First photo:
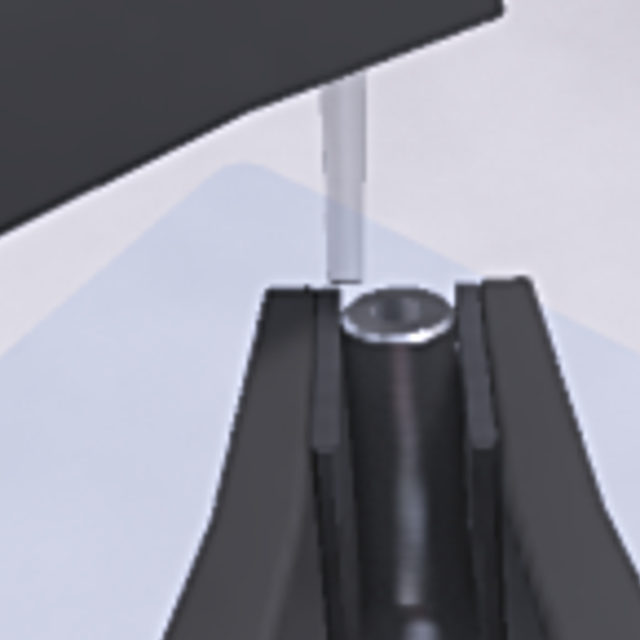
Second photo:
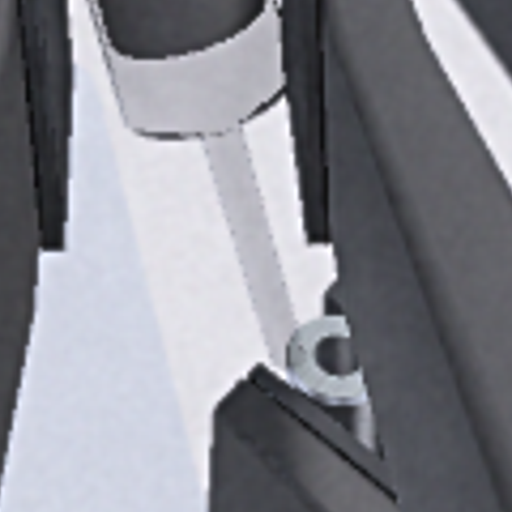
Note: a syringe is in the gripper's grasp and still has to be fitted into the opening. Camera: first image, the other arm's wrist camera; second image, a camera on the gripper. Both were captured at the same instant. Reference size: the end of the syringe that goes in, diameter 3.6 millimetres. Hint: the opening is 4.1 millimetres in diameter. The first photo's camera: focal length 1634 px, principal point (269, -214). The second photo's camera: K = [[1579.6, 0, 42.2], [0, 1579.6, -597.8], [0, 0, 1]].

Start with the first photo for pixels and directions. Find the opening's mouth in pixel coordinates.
(398, 310)
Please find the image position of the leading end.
(345, 281)
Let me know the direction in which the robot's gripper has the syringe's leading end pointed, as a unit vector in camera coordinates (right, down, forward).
[0.01, 0.98, -0.19]
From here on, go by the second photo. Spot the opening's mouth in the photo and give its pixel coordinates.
(337, 355)
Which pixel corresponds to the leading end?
(288, 358)
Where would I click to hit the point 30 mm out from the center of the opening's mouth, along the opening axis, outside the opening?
(326, 52)
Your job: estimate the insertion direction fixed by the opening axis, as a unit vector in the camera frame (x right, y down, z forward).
[0.08, 0.96, 0.28]
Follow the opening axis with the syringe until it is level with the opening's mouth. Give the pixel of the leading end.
(288, 371)
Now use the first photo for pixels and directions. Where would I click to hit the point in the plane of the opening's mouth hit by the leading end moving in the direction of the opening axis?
(347, 299)
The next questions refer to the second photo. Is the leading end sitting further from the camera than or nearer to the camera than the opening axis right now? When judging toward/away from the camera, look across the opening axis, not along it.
Nearer
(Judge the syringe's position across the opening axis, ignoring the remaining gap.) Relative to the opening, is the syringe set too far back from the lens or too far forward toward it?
Too far forward toward the lens, 1.8 mm.
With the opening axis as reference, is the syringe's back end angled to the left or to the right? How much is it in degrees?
13.9° left
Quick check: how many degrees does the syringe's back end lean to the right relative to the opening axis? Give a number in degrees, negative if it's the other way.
-13.9
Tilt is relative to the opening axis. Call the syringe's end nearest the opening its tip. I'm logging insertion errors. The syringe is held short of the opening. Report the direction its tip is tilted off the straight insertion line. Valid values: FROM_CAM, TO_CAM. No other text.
TO_CAM
